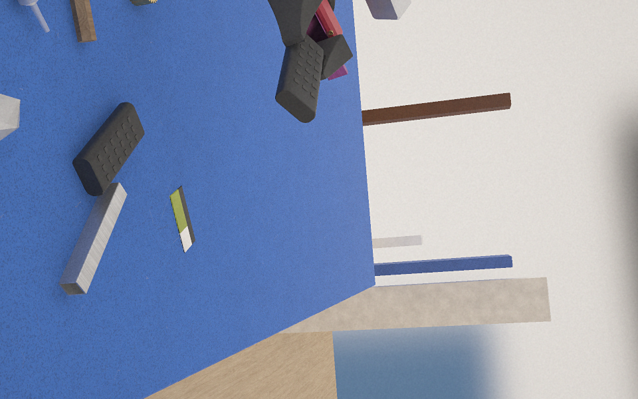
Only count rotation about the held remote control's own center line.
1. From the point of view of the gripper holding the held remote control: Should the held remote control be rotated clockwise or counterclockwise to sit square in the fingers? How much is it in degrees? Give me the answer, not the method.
Counterclockwise, 20°

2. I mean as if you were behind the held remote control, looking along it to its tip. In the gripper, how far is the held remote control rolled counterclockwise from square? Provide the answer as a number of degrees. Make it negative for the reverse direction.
-20

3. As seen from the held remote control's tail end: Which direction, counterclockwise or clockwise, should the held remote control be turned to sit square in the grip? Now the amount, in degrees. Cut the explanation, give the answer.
Counterclockwise, 20°
